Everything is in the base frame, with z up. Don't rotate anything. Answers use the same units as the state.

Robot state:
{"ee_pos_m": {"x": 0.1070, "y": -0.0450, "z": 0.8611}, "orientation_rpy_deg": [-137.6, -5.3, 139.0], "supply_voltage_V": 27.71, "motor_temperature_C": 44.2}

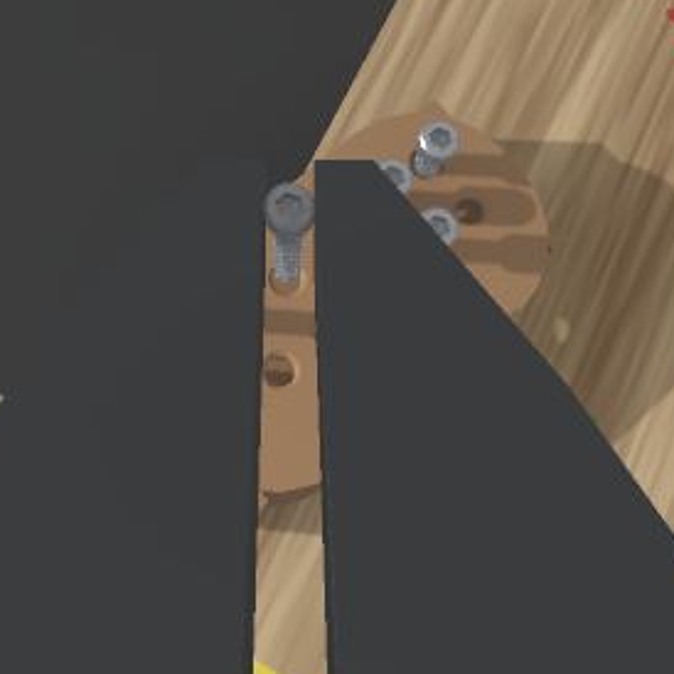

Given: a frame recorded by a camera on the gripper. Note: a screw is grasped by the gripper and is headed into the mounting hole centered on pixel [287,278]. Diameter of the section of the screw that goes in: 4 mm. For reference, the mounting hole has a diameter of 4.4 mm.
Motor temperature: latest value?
44.2 C
